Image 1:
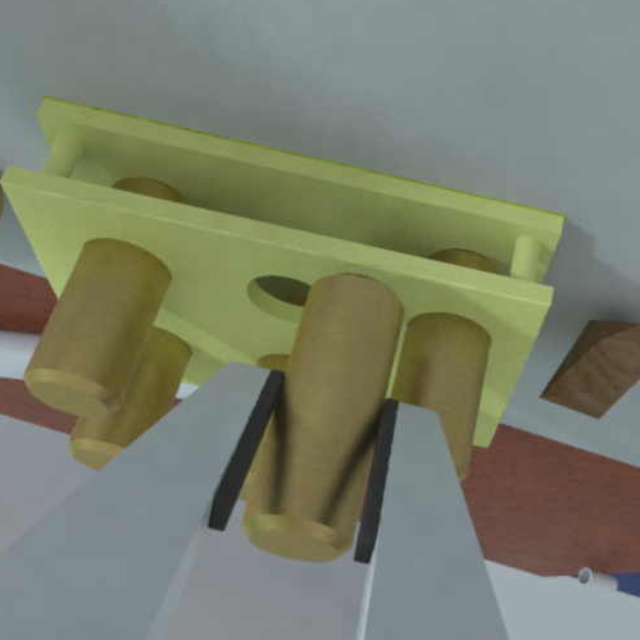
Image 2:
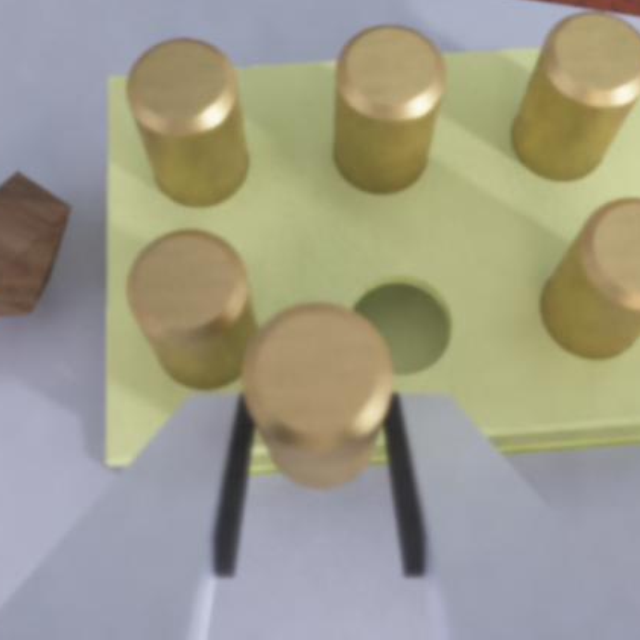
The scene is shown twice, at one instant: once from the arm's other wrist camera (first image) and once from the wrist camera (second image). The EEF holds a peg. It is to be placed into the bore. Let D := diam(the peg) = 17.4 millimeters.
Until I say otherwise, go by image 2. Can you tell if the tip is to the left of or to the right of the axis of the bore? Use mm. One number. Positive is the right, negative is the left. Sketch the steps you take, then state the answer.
Tip at (320, 433), bore at (400, 324)
Gap along the axis ≈ 6.4 mm
Pushed straight in, it lands at (320, 440)
Its miss has a component of 81.4 px to the left
Scale that way ≈ 6.05 px/mm
Offset = 81.4 / 6.05 = 13.5 mm
So: -13.5

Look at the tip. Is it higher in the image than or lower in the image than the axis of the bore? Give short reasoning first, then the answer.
Tip at (320, 433), bore at (400, 324)
Gap along the axis ≈ 6.4 mm
Pushed straight in, it lands at (320, 440)
Its miss has a component of 116.2 px toward the bottom of the picture
Scale that way ≈ 5.98 px/mm
Offset = 116.2 / 5.98 = 19.4 mm
So: lower

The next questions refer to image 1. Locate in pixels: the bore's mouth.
(289, 300)

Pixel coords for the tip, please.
(358, 296)

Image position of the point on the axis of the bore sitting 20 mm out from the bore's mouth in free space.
(261, 388)

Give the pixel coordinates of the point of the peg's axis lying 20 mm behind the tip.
(333, 392)

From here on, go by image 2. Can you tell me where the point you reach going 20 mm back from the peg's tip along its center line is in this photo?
(319, 411)

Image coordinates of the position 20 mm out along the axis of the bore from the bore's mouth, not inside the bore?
(409, 287)

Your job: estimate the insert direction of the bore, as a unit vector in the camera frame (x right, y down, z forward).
[0.00, 0.40, 0.92]

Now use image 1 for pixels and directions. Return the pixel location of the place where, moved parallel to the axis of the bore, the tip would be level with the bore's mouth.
(366, 267)
